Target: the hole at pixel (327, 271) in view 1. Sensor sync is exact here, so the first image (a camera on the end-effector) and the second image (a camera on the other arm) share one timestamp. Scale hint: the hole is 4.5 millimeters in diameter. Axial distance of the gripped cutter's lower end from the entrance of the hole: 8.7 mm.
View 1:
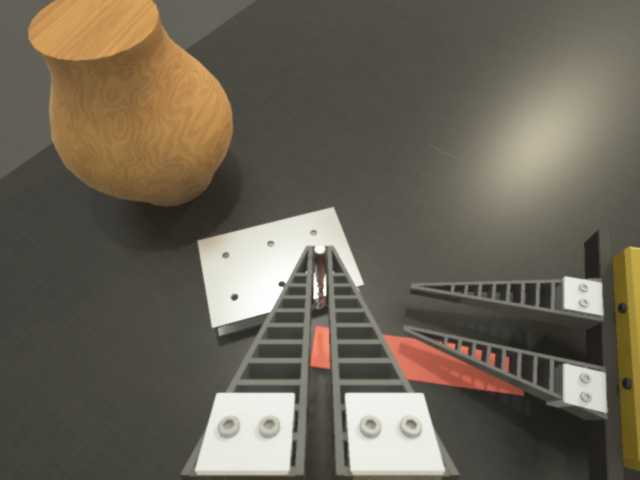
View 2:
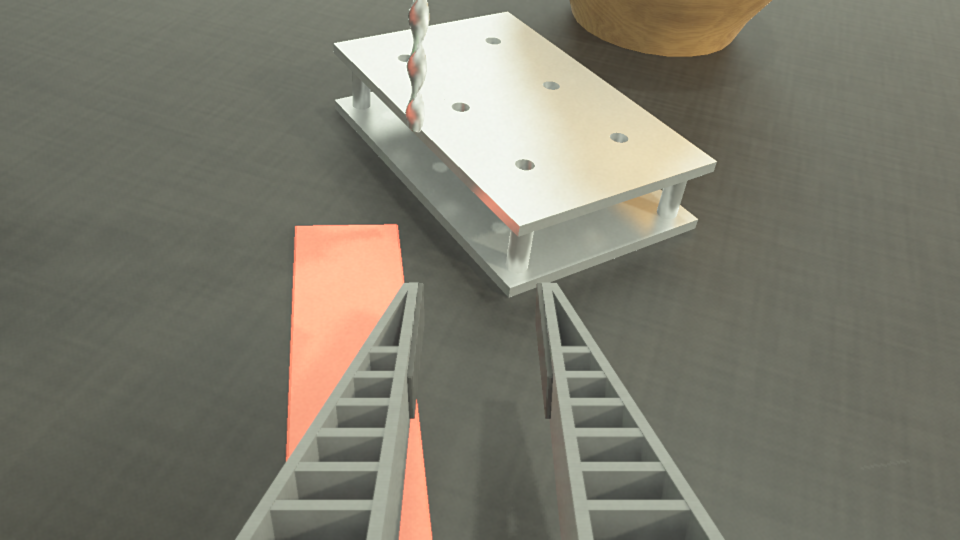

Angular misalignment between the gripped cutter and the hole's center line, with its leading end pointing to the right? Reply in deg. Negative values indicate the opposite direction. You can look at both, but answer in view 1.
+1
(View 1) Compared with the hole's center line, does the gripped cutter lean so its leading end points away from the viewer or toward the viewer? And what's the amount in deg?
0°
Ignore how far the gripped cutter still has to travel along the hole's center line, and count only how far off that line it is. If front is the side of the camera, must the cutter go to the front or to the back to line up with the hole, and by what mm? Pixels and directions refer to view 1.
To the back, 24.9 mm.
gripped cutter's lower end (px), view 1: (320, 306)
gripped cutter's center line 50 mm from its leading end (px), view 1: (320, 268)
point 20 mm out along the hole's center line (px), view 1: (328, 256)
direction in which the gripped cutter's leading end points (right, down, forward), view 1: [0.00, 0.48, 0.88]
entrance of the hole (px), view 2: (524, 164)
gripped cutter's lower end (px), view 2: (414, 127)
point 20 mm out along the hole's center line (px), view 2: (537, 84)
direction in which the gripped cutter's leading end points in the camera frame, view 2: [-0.08, 0.77, 0.63]
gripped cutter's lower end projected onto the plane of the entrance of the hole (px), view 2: (412, 161)
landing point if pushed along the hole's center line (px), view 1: (319, 311)
